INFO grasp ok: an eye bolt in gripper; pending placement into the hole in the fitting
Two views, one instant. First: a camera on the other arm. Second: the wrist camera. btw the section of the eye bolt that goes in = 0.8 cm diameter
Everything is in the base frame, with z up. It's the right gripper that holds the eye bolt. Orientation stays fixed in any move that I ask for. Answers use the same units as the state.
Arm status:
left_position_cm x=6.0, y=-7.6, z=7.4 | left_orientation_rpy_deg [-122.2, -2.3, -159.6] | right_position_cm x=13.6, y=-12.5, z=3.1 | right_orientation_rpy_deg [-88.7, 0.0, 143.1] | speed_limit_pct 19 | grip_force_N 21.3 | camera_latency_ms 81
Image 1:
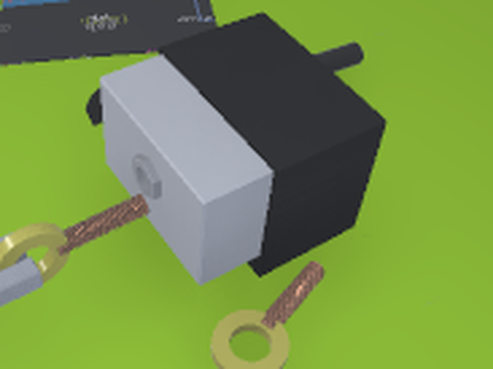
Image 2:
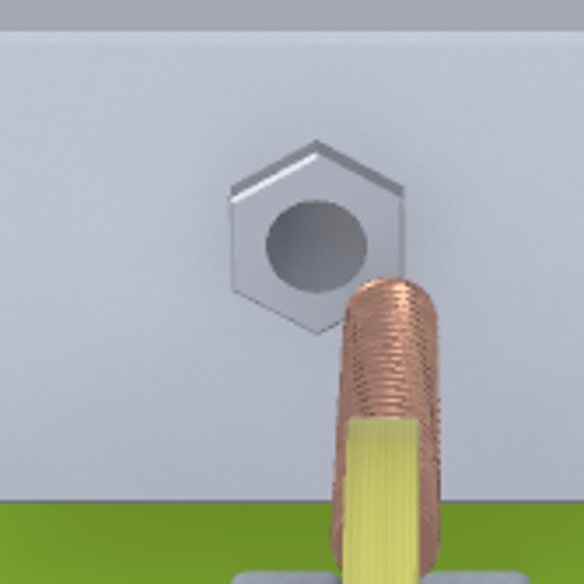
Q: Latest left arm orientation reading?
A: [-122.2, -2.3, -159.6]
